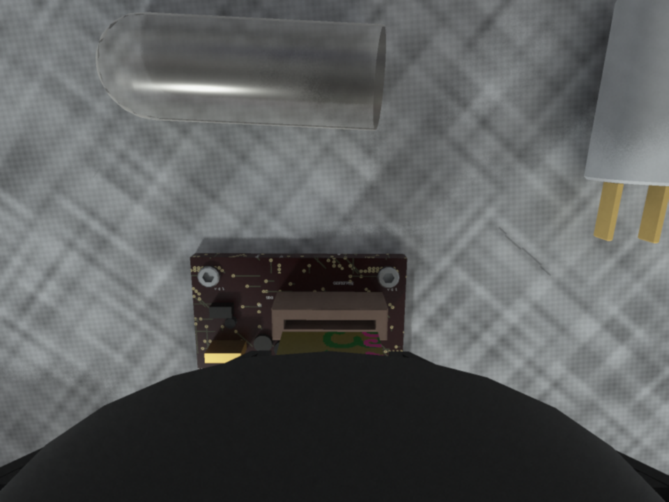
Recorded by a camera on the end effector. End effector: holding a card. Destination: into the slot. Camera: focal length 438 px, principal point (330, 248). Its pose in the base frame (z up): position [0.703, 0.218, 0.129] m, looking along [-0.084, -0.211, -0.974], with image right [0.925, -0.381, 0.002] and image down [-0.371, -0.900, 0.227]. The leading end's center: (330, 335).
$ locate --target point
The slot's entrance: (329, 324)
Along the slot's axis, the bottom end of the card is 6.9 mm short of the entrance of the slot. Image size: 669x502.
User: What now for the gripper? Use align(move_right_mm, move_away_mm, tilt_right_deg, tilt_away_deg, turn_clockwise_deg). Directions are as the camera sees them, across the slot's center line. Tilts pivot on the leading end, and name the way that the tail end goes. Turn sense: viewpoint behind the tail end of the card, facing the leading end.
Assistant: align(-0.1, 0.1, 0, 0, 0)
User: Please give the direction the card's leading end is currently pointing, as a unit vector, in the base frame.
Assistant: [0.00, 0.00, -1.00]
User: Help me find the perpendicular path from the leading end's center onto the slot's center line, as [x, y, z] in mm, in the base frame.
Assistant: [-0.1, -0.1, 0.0]
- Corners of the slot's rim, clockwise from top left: (283, 319), (376, 320), (375, 329), (283, 329)
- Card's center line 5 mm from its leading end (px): (330, 343)
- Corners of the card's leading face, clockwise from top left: (282, 331), (377, 331), (377, 339), (282, 338)
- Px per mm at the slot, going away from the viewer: 3.5
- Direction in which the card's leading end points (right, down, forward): [0.00, -0.23, 0.97]
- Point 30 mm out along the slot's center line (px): (329, 384)
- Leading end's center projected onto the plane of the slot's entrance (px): (330, 324)
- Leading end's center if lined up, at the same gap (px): (329, 335)
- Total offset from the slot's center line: 0.2 mm
